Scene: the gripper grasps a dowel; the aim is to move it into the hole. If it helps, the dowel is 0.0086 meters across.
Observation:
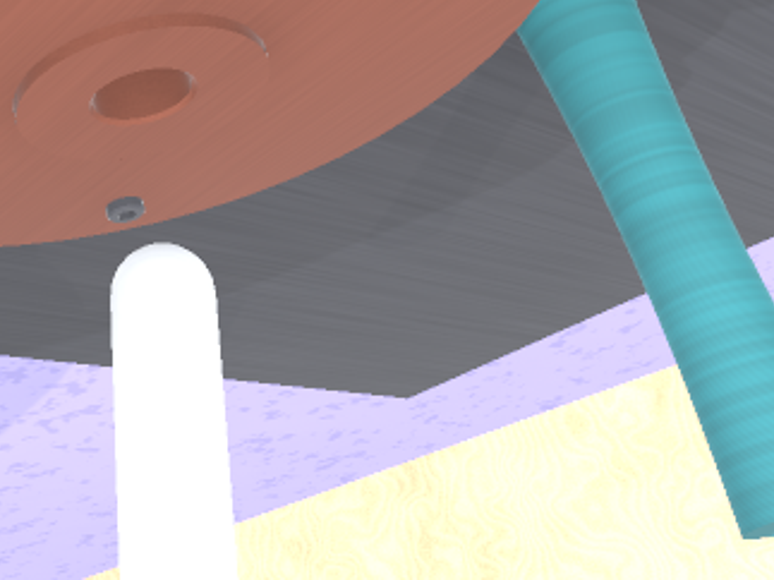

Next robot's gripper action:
Swing the dowel's back end 10.0 degrees right and 2.3 degrees away from the camera, pivoting on its tip. Move the dowel 2 mm right and 4 mm away from the camera. Then push it straight in.
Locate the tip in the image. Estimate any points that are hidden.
(160, 248)
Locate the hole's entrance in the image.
(143, 97)
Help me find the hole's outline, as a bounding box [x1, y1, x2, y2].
[93, 71, 193, 123]
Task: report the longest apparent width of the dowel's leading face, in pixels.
47 px
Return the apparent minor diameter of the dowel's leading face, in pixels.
19 px
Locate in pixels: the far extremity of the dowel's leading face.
(162, 257)
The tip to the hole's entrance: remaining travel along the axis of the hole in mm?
16 mm
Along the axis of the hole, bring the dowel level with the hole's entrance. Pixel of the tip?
(119, 82)
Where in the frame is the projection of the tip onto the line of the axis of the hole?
(185, 260)
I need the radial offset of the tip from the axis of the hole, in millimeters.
4 mm
